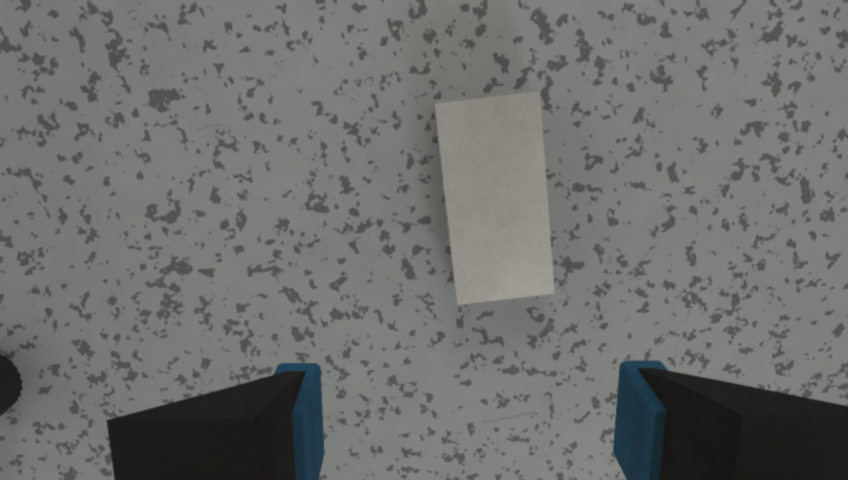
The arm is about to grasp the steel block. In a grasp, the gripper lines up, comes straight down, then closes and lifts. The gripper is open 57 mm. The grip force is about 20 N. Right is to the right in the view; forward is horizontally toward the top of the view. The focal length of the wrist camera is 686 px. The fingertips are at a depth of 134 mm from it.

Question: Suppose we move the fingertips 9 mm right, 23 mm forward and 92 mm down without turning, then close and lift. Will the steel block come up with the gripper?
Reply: Yes.

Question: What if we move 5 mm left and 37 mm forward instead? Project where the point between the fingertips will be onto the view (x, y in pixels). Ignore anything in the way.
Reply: (448, 224)

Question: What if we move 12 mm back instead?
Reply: (468, 464)

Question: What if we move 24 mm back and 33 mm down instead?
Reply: (457, 429)
